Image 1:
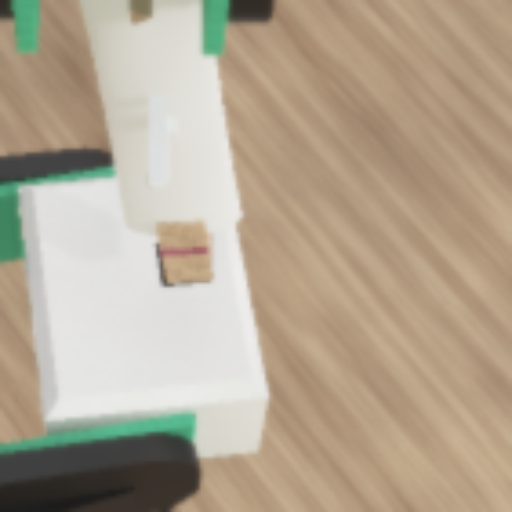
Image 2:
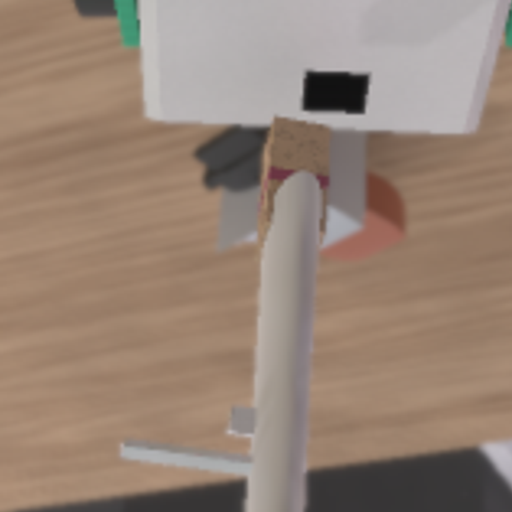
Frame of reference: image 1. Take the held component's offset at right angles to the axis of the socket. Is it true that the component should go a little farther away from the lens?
Yes

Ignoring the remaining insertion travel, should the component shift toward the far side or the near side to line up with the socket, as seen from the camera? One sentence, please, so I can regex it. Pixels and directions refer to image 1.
It should shift toward the far side.

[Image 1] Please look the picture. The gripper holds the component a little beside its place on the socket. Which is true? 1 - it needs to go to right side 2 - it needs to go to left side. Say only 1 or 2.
2

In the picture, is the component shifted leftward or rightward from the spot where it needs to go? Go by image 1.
It's shifted rightward.

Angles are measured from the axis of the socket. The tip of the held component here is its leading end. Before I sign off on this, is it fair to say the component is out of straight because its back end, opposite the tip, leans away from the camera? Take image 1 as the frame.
No

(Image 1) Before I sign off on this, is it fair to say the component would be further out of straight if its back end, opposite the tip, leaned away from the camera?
No

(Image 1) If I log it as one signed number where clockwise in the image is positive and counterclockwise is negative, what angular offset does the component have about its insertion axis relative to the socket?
8°

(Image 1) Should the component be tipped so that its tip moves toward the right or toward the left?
Its tip should move toward the left.

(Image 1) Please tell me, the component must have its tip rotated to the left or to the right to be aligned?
To the left.
